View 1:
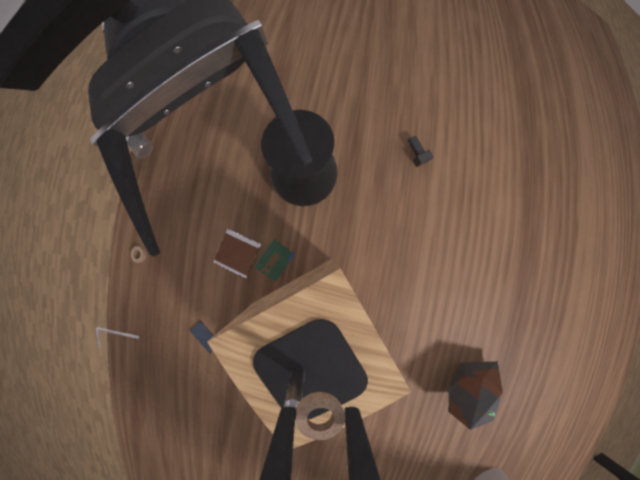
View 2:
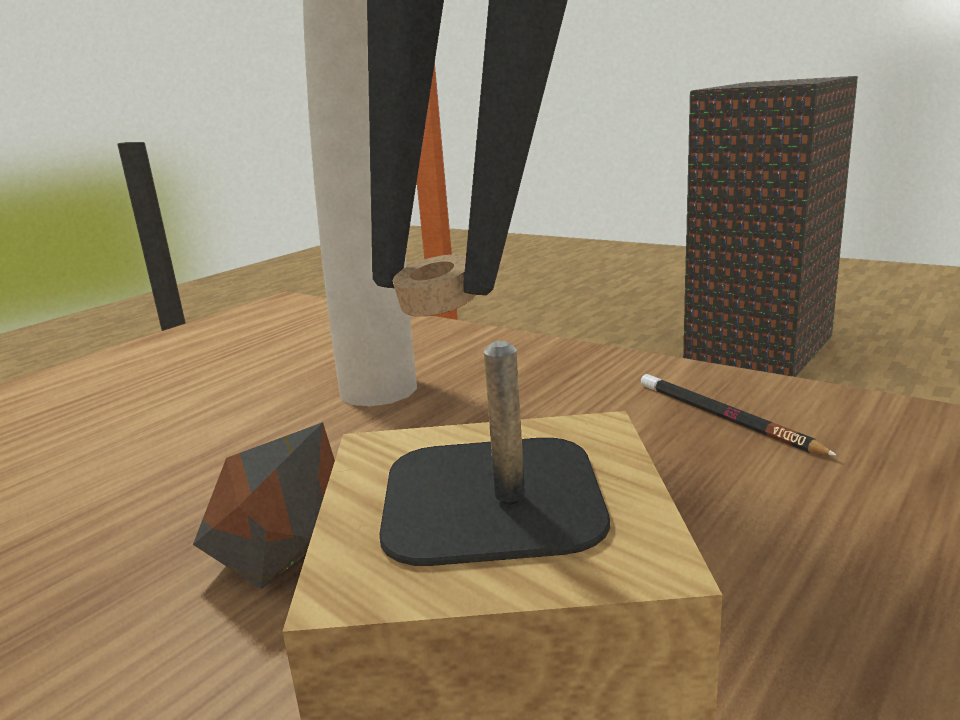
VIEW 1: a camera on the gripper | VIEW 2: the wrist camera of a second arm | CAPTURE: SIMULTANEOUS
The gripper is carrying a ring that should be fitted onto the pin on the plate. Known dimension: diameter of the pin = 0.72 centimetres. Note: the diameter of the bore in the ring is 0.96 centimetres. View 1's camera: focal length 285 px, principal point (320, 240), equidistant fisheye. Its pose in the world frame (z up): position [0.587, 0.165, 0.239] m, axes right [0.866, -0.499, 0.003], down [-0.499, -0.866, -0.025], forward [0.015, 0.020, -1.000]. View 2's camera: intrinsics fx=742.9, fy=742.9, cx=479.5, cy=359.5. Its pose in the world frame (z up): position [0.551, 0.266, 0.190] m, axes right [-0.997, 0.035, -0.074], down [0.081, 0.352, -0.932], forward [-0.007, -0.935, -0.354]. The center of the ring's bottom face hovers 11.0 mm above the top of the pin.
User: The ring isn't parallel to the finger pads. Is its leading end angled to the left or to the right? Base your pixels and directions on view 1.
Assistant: Left
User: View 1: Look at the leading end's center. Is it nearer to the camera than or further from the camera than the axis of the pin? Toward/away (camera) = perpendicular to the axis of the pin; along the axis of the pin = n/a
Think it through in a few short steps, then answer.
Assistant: View 1: leading end at (319, 412), pin at (292, 408)
View 2: leading end at (439, 298), pin at (499, 344)
Let g be the gap along the axis, d the offset away from view 1's camera, and s the offset to the right in view 1
s ≈ 10.4 mm
In view 1 it looks 0.1 mm out along the axis: 0.54 g + 0.84 d - 0.07 s = 0.1
In view 2 it looks 10.5 mm out along the axis: 0.94 g + 0.28 d + 0.18 s = 10.5
Solving: g = 11.0 mm, d = -6.1 mm
So: Nearer
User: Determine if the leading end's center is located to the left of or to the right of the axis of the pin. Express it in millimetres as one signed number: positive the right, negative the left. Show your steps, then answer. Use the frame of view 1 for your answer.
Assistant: Leading end at (319, 412), pin at (292, 408)
Gap along the axis ≈ 11.0 mm
Pushed straight on, it lands at (319, 398)
Its miss has a component of 25.8 px to the right
Scale that way ≈ 2.48 px/mm
Offset = 25.8 / 2.48 = 10.4 mm
So: 10.4
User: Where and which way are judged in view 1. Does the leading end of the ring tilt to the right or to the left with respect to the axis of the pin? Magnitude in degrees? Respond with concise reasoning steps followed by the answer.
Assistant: Leading end at (319, 412)
10 mm back along its center line: (321, 423)
If it were straight, that would be at (319, 428)
The difference has a component of 2.1 px to the right
At about 2.99 px/mm, that's 2.1 / 2.99 = 0.7 mm
Its back end leans asin(0.7 / 10) = 4° that way, so its leading end points to the left
So: Left, 4 degrees
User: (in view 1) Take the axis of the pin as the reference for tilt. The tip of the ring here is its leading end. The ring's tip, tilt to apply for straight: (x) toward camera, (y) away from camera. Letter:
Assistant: x
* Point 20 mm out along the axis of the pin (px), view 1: (287, 437)
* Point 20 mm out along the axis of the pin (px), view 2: (493, 253)
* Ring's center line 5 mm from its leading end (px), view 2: (434, 277)
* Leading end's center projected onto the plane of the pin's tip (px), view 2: (444, 347)
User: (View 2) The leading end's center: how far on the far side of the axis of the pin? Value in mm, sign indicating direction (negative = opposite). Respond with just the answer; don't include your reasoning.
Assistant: 0.9
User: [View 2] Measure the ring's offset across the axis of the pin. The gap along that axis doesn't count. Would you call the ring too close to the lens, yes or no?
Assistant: No
